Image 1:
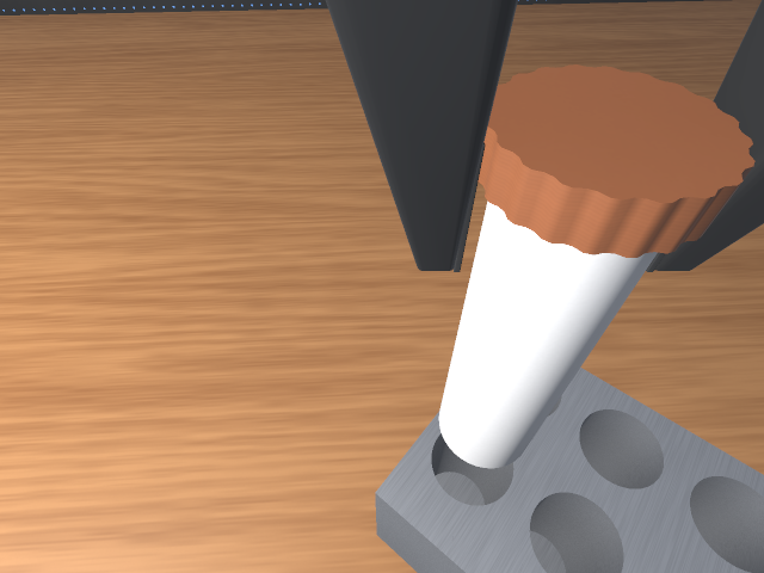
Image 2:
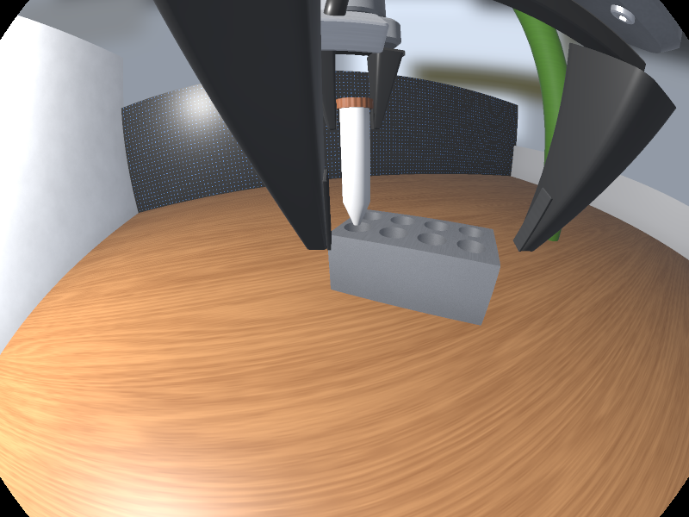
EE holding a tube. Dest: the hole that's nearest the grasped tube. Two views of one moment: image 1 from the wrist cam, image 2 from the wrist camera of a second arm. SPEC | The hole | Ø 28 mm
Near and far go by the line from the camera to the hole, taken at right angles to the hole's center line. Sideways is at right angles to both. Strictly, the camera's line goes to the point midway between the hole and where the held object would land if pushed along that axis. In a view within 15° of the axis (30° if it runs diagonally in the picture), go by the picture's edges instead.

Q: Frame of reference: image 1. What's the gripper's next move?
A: Move the tube 1.6 mm right and 2.4 mm closer to the camera. Then push it straight in.
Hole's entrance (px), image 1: (472, 461)
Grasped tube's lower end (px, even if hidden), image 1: (471, 451)
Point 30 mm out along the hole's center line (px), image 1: (488, 426)
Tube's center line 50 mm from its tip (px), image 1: (501, 381)
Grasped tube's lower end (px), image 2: (356, 224)
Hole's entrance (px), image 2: (357, 226)
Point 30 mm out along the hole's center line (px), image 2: (357, 198)
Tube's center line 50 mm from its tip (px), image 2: (356, 175)
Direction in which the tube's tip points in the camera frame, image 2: [0.03, 0.88, 0.47]
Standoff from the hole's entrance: 1.7 mm
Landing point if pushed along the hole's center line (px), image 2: (356, 225)
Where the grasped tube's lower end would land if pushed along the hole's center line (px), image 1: (470, 453)
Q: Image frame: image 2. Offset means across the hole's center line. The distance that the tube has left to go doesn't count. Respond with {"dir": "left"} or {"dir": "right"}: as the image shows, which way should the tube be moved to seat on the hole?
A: {"dir": "right"}
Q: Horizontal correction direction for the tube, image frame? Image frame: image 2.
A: right
